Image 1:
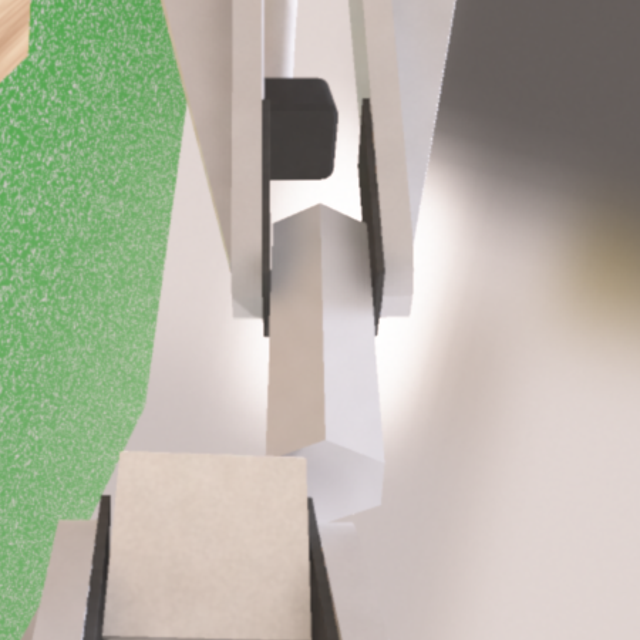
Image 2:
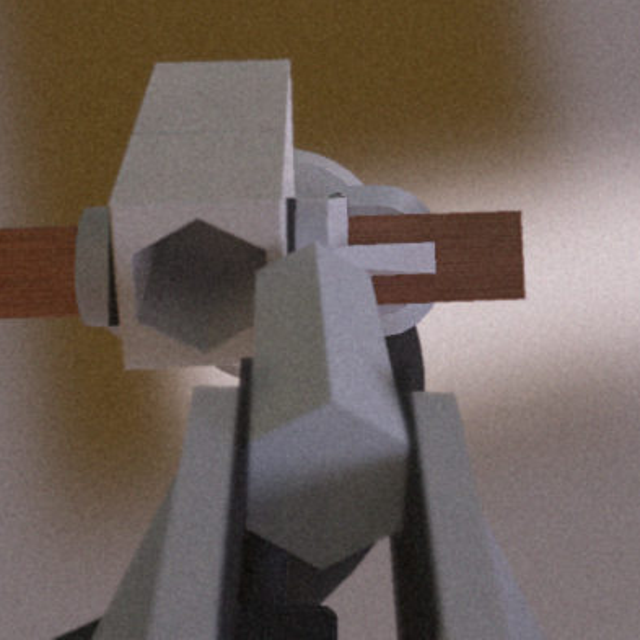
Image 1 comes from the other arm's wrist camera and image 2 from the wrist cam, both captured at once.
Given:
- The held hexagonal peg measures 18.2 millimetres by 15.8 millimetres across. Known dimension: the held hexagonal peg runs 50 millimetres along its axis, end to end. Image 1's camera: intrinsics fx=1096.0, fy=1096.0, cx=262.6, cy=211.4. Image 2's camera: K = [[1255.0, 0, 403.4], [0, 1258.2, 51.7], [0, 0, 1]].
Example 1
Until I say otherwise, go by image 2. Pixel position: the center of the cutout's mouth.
(201, 287)
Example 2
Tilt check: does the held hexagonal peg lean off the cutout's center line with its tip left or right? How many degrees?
Left, 1°
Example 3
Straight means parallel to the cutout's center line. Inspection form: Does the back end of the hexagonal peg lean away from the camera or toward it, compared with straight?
The back end leans 11° toward the camera.
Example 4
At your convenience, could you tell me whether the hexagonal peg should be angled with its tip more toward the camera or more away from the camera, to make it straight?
Toward
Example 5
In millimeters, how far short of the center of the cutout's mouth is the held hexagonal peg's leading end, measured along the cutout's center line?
1.8 mm
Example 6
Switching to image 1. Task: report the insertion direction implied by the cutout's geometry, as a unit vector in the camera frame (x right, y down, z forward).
[0.00, 0.76, -0.65]
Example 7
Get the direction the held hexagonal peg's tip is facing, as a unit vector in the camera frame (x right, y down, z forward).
[-0.03, 0.63, -0.78]
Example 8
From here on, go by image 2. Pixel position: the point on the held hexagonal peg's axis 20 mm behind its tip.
(316, 363)
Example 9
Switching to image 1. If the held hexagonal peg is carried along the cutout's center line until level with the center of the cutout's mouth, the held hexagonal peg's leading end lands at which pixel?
(324, 495)
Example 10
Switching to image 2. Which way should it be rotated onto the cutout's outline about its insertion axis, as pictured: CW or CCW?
CCW
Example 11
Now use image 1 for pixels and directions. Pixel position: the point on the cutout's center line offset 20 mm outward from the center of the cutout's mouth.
(214, 373)
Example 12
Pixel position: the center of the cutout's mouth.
(210, 499)
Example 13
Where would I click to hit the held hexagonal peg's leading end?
(324, 483)
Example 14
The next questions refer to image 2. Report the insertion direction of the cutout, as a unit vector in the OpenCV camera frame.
[-0.07, -0.35, 0.94]
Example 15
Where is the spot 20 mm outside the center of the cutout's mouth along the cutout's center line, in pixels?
(187, 371)
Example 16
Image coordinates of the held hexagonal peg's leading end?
(311, 303)
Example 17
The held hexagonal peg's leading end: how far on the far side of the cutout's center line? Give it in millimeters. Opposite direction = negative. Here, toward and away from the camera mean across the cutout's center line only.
0.5
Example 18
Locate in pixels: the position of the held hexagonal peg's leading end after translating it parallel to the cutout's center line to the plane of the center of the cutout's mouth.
(311, 297)
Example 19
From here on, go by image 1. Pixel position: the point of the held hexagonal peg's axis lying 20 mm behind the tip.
(321, 373)
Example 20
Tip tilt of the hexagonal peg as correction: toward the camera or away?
As correction, the tip should be tilted 10° away from the camera.
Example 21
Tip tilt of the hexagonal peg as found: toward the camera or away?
As found, the tip is tilted 10° toward the camera.
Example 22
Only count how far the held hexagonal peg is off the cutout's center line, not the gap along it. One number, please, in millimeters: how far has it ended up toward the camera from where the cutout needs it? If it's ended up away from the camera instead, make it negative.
+1.1 mm
